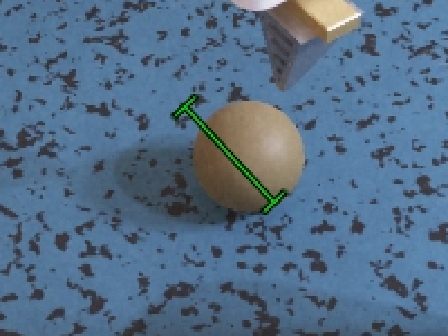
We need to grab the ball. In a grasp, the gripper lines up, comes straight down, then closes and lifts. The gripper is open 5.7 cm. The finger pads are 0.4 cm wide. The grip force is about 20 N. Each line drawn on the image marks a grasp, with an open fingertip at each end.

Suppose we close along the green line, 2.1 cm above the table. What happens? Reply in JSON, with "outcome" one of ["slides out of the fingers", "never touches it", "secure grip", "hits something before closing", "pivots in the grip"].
{"outcome": "secure grip"}
